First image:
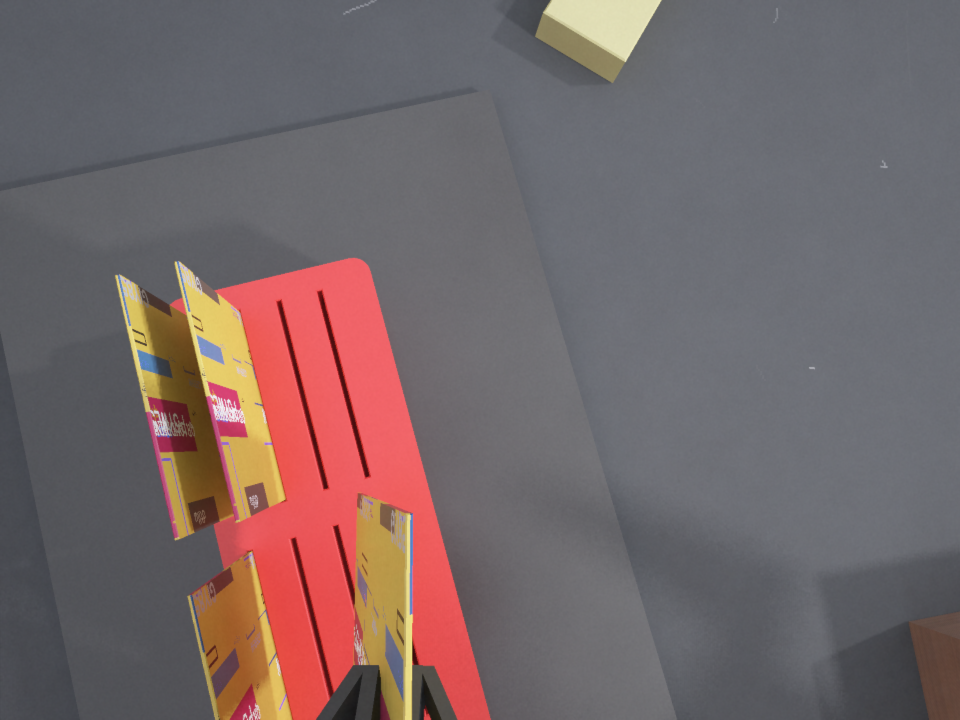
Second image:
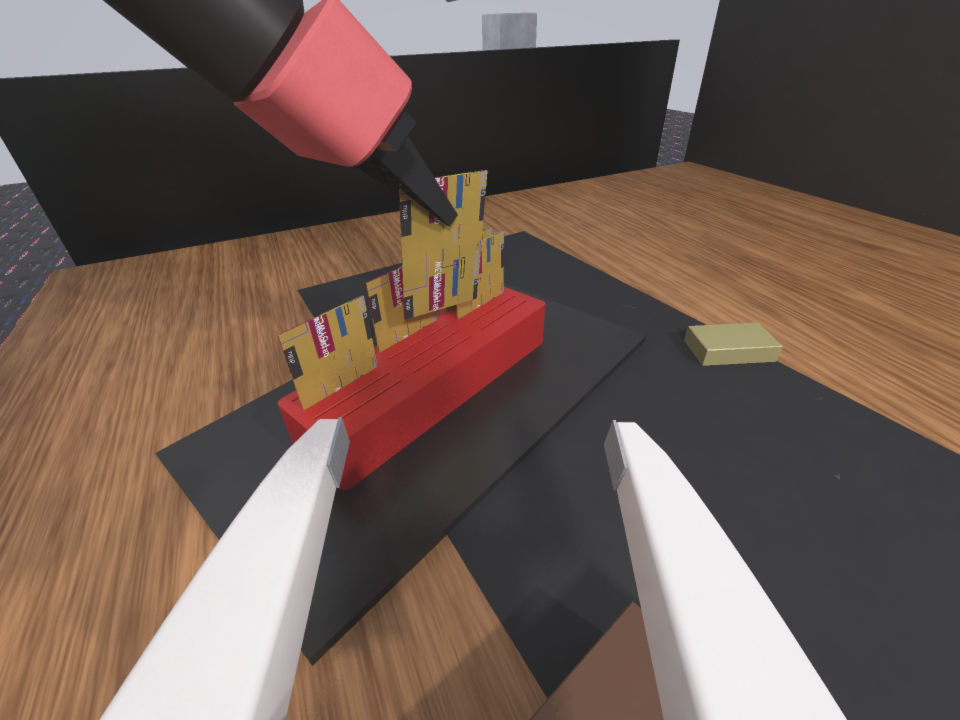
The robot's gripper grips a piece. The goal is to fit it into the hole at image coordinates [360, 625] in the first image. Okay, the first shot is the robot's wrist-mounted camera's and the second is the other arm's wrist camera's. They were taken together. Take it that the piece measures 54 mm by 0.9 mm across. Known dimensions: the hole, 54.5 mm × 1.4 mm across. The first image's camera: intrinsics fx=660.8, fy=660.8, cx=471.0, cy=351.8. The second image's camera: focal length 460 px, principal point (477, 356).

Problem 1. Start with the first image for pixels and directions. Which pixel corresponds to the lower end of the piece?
(356, 612)
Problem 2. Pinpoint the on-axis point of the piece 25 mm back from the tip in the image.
(364, 637)
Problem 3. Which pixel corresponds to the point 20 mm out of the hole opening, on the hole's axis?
(355, 648)
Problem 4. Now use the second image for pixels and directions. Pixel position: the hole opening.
(431, 346)
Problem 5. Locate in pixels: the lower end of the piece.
(441, 308)
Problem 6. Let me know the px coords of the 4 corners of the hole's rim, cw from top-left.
(401, 364), (457, 330), (458, 330), (403, 365)
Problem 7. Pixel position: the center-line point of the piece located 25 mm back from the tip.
(442, 275)
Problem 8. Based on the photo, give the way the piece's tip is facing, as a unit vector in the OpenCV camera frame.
[-0.07, 0.76, 0.65]
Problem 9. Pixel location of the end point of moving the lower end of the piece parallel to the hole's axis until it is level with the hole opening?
(444, 342)
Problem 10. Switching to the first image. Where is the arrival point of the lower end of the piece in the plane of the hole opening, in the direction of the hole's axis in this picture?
(362, 587)
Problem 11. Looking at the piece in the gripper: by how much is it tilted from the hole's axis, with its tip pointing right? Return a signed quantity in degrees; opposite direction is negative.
-7.0
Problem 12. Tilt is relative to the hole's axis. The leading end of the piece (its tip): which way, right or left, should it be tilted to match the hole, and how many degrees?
Right, 7.0°
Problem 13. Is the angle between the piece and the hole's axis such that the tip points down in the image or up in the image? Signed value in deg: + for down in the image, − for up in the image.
2.4
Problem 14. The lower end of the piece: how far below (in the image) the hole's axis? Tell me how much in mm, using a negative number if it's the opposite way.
-10
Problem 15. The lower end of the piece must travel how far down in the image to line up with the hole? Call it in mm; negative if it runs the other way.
10
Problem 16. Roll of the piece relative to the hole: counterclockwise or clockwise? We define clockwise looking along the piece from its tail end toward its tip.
Clockwise
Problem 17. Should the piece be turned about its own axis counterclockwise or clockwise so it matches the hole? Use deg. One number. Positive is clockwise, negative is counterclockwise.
-15.7
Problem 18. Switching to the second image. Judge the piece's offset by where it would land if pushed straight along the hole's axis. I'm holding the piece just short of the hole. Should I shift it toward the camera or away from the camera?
I should shift it toward the camera.
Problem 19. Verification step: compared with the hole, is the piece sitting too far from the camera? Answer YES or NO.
YES
